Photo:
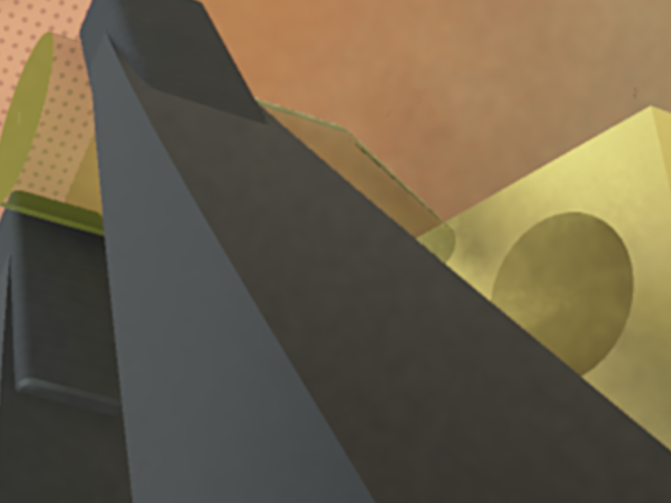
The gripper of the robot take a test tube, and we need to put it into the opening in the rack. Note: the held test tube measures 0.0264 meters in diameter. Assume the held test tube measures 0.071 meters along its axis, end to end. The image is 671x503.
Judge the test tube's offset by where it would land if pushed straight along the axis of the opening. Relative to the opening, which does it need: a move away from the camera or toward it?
toward
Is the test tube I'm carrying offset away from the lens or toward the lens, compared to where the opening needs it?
It's offset away from the lens.
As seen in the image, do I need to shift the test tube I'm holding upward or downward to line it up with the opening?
downward
